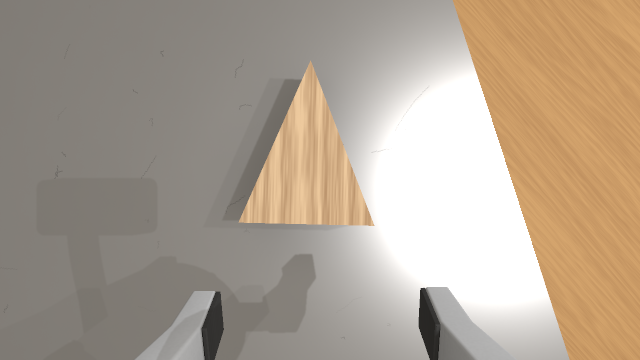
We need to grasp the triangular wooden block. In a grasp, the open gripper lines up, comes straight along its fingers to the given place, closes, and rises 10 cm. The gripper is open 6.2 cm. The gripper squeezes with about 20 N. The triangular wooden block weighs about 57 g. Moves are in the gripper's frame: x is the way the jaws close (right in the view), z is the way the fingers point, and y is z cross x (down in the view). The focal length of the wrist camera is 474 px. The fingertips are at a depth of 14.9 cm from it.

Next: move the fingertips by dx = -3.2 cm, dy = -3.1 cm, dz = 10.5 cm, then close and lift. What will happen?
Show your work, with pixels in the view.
Open fingertips: (193, 141) and (315, 139)
Their height above the table: 2.2 cm
Way in: a finger hits the triangular wooden block at (320, 162).
Answer: A finger hits the triangular wooden block on the way in.
